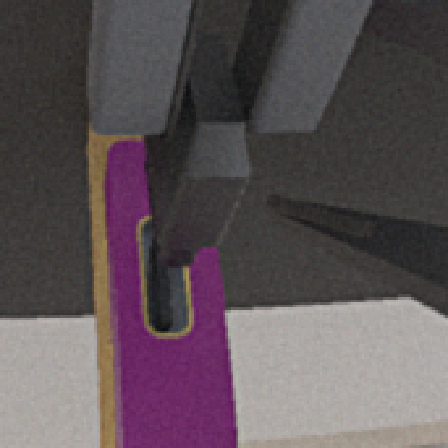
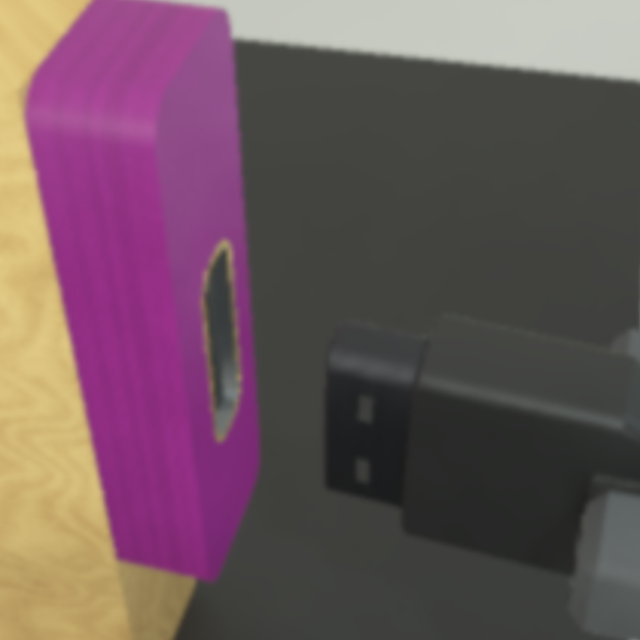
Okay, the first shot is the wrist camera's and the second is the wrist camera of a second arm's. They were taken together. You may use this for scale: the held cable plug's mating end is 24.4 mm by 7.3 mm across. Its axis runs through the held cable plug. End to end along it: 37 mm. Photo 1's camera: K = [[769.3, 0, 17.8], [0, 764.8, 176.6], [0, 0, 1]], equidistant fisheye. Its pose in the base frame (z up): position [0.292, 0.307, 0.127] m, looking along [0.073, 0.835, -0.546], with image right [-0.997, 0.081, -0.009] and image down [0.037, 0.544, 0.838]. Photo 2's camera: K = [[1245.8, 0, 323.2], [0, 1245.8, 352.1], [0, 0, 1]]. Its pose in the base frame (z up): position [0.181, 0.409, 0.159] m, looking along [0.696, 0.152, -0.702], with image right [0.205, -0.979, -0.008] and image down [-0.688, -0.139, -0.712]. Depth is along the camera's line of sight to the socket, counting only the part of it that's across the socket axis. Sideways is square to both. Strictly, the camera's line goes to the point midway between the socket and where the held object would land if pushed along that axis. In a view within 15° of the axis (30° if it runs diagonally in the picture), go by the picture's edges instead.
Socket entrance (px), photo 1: (164, 273)
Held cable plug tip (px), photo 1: (169, 209)
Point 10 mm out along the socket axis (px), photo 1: (172, 250)
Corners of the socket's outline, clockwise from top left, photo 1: (139, 218), (178, 218), (190, 333), (148, 334)
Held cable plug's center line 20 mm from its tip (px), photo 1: (190, 144)
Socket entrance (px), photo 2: (222, 345)
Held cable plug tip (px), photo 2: (333, 407)
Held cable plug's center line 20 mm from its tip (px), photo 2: (508, 449)
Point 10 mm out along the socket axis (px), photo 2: (309, 361)
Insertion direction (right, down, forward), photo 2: [-0.96, -0.18, 0.19]
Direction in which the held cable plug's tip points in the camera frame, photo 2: [-0.96, -0.22, 0.20]
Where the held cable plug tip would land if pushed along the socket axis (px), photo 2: (227, 387)
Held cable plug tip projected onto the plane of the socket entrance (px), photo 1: (159, 242)
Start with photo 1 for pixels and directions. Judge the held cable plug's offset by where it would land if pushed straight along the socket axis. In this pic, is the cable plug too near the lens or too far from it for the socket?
Too far
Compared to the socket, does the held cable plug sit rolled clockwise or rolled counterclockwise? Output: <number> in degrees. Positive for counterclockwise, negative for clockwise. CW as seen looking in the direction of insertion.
1.7
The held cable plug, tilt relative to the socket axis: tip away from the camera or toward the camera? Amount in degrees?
2.0° toward
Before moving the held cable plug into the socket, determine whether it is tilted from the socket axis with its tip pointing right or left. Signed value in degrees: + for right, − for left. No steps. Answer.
-1.3
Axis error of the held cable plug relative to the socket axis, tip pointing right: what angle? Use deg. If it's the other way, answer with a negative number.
-1.3
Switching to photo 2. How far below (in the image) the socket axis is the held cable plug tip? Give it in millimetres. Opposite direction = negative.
4.5
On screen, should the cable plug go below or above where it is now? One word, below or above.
above
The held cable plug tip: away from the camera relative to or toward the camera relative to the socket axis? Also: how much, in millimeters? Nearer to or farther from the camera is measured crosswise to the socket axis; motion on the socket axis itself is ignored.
5.4 mm away
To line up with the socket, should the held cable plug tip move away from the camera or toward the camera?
Toward
